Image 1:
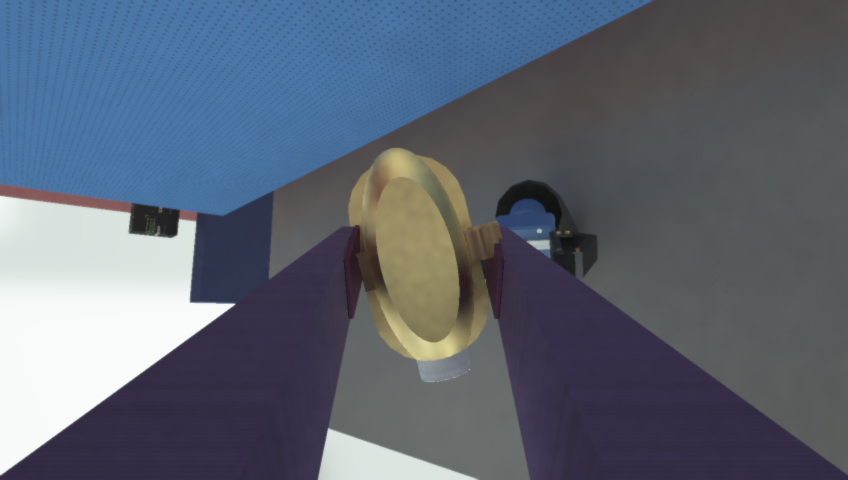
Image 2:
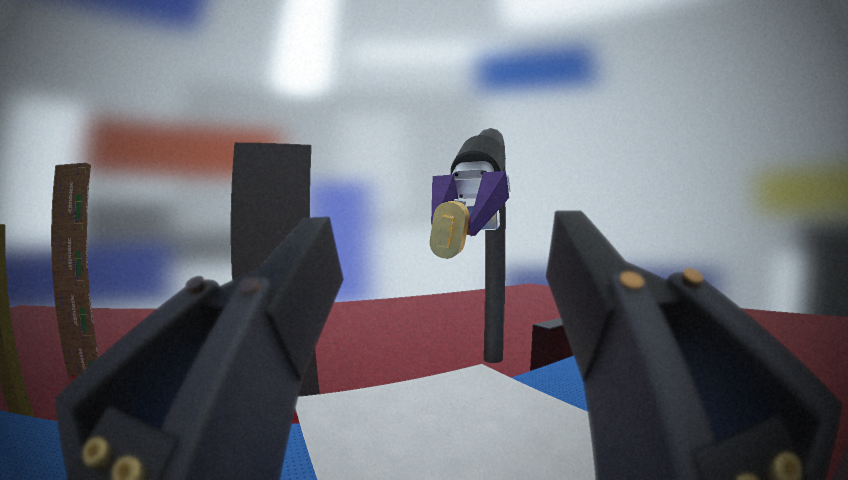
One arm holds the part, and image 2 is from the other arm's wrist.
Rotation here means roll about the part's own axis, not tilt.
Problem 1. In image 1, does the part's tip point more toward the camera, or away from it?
Away
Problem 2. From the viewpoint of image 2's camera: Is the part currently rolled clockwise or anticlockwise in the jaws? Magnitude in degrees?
Clockwise, 14°
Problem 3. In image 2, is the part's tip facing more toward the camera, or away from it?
Toward
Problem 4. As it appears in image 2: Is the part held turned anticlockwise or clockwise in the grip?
Clockwise
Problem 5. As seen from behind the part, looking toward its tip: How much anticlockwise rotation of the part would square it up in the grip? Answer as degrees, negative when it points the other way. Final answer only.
-14
